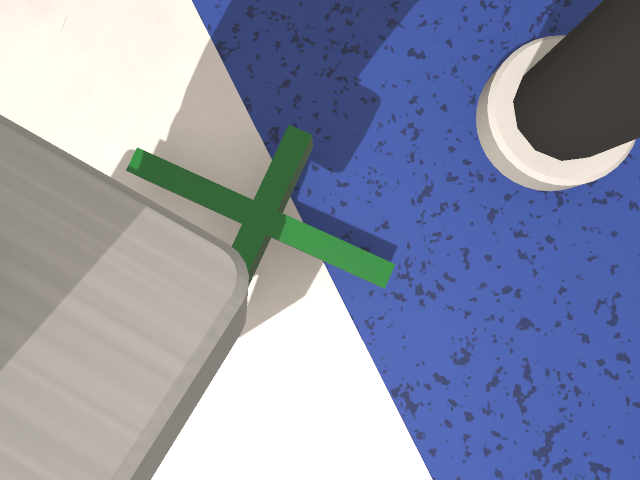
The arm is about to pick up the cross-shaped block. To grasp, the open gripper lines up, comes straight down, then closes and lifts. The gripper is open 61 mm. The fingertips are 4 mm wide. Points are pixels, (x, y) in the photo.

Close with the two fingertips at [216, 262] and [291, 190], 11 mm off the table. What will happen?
A finger hits the cross-shaped block on the way in.
